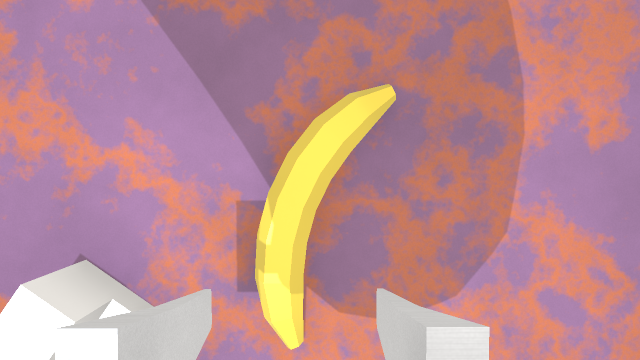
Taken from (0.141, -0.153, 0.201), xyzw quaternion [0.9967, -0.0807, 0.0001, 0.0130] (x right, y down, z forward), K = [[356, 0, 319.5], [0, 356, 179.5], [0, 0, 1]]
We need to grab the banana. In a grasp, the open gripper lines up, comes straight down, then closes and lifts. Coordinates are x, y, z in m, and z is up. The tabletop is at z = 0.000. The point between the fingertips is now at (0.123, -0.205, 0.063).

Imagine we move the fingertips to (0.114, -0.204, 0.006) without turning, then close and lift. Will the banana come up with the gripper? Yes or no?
Yes

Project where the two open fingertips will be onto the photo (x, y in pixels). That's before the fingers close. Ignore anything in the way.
(226, 268) and (344, 268)

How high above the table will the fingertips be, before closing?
0.006 m
